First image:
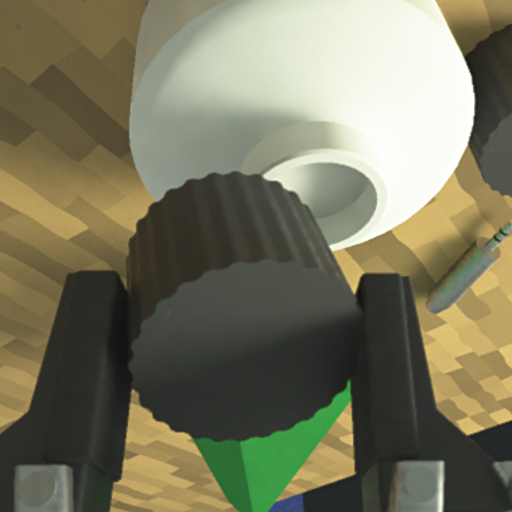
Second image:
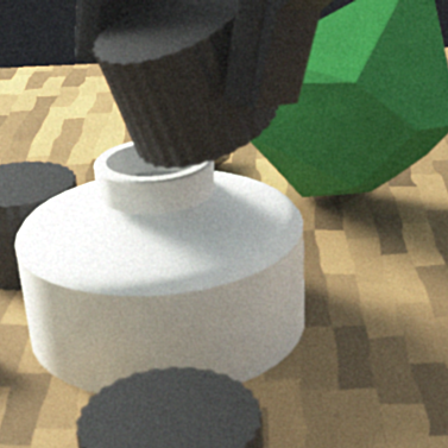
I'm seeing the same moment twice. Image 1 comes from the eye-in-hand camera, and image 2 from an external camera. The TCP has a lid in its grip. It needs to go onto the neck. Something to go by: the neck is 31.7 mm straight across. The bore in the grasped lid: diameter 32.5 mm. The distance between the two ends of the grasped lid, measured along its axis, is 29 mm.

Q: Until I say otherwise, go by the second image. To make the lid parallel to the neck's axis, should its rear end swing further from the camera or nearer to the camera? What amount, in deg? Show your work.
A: If it were straight, the lid would be seen about 71° from end-on
It's seen about 63° from end-on
Its rear end leans 71 - 63 = 8° nearer to the camera, so its leading end points further from the camera
Final answer: 8 degrees further
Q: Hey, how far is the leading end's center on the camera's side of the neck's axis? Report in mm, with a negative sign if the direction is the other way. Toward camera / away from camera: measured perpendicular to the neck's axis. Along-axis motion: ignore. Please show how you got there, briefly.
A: The second image: leading end at (206, 124), neck at (153, 158)
The first image: leading end at (227, 258), neck at (316, 208)
Let g be the gap along the axis, d the offset away from the second image's camera, and s the offset to the right in the second image
s ≈ 14.3 mm
In the second image it looks 7.2 mm out along the axis: 0.94 g + 0.35 d - 0.01 s = 7.2
In the first image it looks -18.8 mm across the axis (right is positive): 0.5 d - 0.87 s = -18.8
Solving: g = 12.5 mm, d = -12.7 mm
Final answer: 12.7
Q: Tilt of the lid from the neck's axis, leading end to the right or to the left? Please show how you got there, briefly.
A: Leading end at (206, 124)
20 mm back along its center line: (179, 54)
If it were straight, that would be at (201, 45)
The difference has a component of 22.9 px to the left
At about 4.17 px/mm, that's 22.9 / 4.17 = 5.5 mm
Its rear end leans asin(5.5 / 20) = 16° that way, so its leading end points to the right
Final answer: Right
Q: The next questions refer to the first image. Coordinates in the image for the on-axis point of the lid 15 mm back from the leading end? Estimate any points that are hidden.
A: (239, 306)
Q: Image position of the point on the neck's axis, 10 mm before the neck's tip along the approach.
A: (323, 244)
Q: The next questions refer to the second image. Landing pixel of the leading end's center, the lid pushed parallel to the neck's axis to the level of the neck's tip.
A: (209, 172)
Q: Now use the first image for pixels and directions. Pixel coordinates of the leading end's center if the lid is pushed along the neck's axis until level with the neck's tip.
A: (224, 211)
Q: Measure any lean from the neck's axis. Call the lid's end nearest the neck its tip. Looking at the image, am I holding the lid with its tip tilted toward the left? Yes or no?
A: Yes
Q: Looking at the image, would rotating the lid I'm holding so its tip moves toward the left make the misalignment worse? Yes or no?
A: Yes
